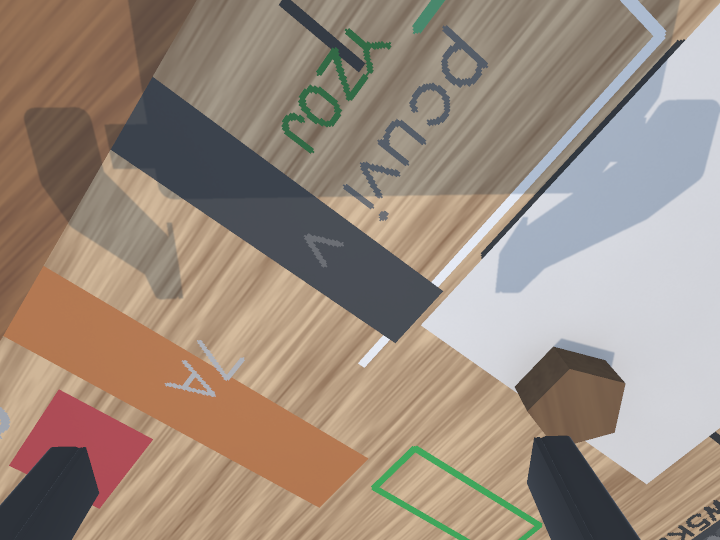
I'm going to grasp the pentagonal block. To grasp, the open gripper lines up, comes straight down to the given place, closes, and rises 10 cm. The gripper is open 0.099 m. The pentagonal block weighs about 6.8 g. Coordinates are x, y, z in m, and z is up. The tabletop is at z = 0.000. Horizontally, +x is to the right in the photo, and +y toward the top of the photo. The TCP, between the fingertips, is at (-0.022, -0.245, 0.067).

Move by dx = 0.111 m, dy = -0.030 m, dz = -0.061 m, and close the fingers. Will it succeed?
Yes.

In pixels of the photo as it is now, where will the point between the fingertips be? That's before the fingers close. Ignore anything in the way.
(626, 401)

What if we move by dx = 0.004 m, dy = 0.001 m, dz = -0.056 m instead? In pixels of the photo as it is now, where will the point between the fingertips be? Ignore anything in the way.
(336, 336)

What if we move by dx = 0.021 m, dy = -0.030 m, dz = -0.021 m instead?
(394, 489)

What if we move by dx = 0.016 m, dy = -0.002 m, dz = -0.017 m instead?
(379, 421)

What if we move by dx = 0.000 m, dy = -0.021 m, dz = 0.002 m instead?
(317, 539)

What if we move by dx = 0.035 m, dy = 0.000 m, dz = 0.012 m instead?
(479, 505)

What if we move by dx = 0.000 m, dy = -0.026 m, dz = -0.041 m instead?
(324, 432)

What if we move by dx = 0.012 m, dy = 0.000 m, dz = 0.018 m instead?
(367, 535)
